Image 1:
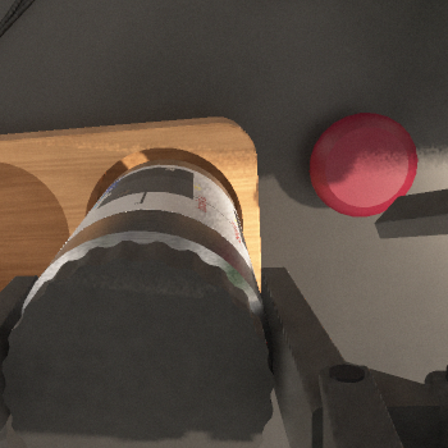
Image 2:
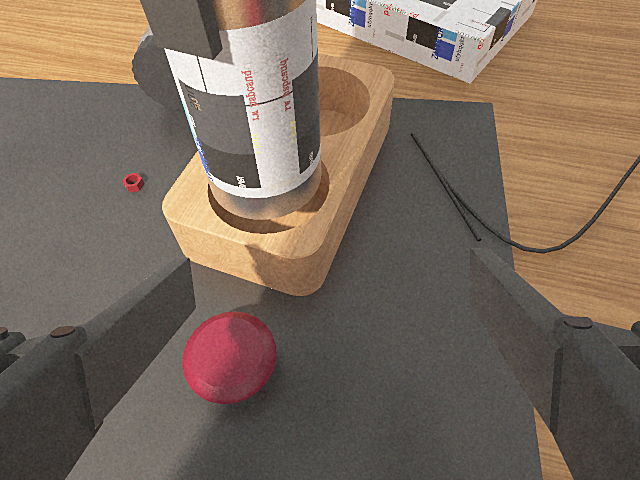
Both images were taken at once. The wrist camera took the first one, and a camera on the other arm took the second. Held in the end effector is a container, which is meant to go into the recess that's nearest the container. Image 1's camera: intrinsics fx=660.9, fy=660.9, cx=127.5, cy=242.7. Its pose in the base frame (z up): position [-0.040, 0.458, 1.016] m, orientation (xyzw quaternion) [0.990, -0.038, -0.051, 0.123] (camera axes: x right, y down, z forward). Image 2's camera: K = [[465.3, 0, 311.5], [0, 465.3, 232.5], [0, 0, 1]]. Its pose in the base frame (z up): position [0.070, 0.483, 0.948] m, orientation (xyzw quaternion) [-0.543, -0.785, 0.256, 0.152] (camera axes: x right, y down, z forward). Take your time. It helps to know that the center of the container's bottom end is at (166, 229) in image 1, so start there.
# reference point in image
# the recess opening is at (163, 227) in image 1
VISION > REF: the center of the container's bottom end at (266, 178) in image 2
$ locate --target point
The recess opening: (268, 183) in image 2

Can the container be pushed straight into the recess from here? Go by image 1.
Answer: Yes. It's lined up and straight, so slide it straight in.
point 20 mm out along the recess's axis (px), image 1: (160, 240)
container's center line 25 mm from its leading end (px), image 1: (162, 247)
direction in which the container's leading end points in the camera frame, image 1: [0.10, -0.25, 0.96]
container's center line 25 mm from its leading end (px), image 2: (259, 137)
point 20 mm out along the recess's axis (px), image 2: (263, 153)
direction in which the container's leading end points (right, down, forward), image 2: [0.04, 0.57, 0.82]
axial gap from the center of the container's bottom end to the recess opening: 5.4 mm
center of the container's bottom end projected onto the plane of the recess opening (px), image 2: (267, 185)
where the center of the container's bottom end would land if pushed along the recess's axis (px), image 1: (166, 226)
